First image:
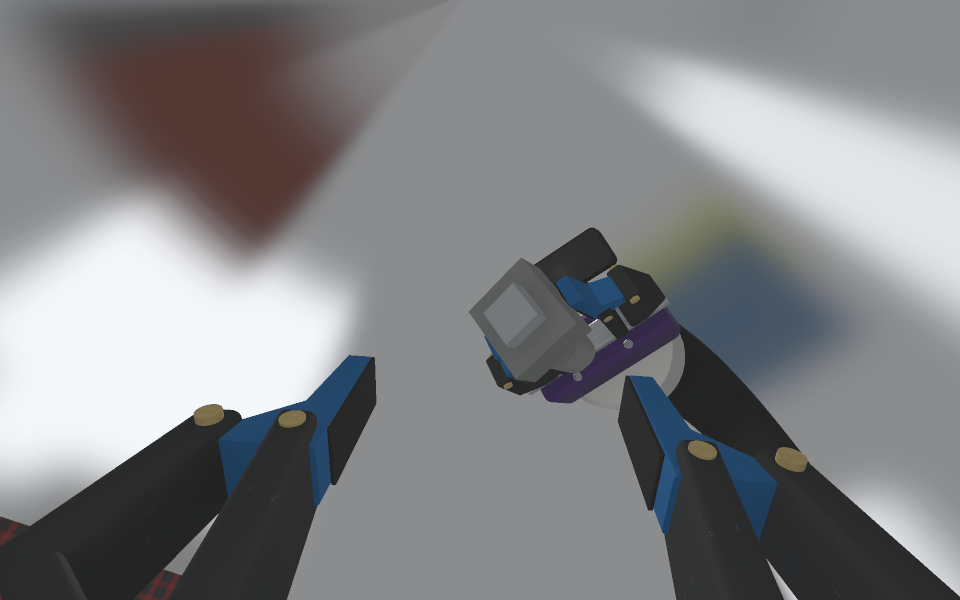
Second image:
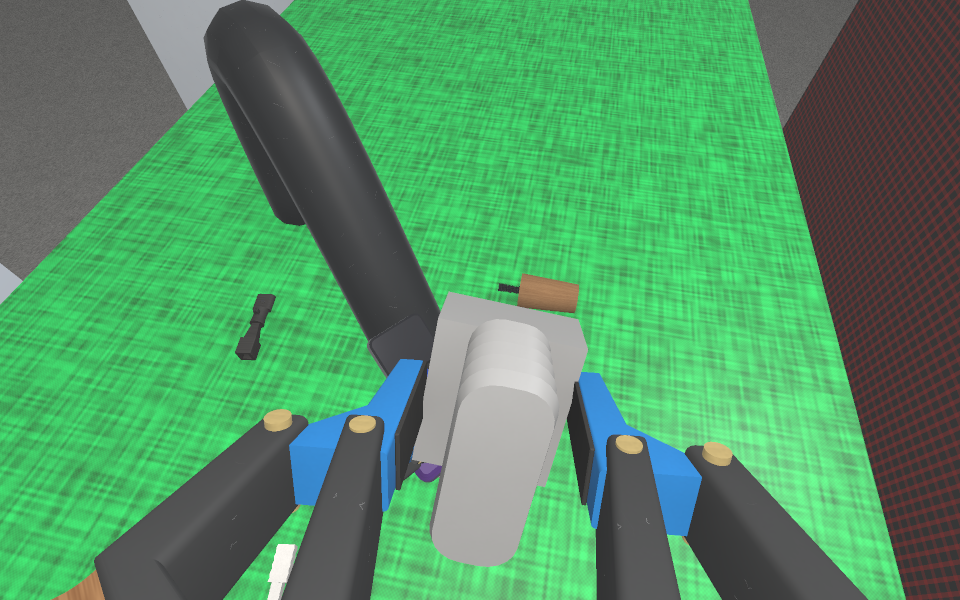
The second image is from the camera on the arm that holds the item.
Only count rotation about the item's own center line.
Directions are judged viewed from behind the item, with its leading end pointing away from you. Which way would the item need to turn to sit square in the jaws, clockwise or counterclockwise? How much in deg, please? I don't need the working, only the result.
9° counterclockwise

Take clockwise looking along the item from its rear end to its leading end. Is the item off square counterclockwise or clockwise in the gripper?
clockwise

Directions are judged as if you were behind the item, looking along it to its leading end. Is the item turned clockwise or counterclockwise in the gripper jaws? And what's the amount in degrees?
9° clockwise
